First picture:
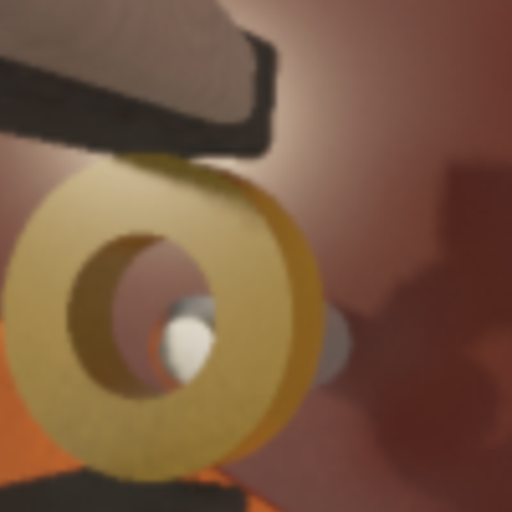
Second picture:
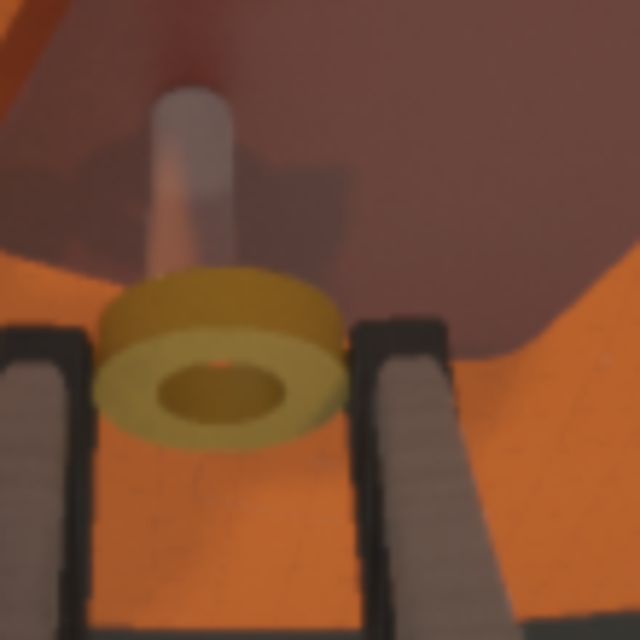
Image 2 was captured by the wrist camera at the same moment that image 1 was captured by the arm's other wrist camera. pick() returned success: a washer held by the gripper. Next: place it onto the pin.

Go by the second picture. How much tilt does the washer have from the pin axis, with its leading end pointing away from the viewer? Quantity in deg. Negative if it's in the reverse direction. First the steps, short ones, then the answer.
If it were straight, the washer would be seen about 57° from end-on
It's seen about 57° from end-on
Its back end leans 57 - 57 = 0°
So: 0

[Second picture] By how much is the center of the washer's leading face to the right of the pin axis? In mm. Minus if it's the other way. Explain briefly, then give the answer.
Leading end at (220, 333), pin at (192, 321)
Gap along the axis ≈ 1.4 mm
Pushed straight on, it lands at (219, 321)
Its miss has a component of 27.6 px to the right
Scale that way ≈ 10.81 px/mm
Offset = 27.6 / 10.81 = 2.6 mm
So: 2.6
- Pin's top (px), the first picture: (186, 350)
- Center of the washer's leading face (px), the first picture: (181, 316)
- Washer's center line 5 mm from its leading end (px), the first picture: (150, 316)
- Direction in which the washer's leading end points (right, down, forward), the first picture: [0.35, -0.02, 0.94]
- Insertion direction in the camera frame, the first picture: [0.35, -0.02, 0.94]
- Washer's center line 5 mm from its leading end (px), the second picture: (220, 378)
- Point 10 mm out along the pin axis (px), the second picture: (192, 412)
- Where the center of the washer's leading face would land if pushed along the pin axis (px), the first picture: (189, 316)
